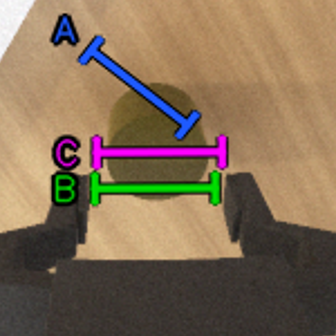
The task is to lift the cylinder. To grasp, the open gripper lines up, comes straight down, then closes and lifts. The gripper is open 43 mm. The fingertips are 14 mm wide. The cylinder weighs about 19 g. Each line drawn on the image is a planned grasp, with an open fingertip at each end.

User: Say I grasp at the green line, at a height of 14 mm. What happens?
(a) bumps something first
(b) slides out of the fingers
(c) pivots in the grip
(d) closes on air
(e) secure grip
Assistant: b
